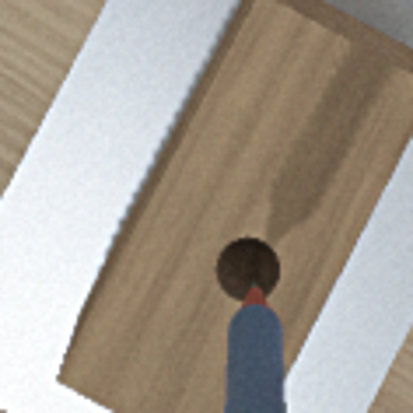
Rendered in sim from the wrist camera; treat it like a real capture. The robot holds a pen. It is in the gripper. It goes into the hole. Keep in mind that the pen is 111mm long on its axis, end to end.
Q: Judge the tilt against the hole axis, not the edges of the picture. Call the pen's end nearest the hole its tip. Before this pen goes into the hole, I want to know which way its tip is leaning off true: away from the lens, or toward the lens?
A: Toward the lens
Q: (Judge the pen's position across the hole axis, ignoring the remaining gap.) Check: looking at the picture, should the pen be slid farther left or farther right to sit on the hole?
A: Farther left
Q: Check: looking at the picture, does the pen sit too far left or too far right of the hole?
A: Too far right
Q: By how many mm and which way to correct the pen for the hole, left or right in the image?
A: 1.1 mm left
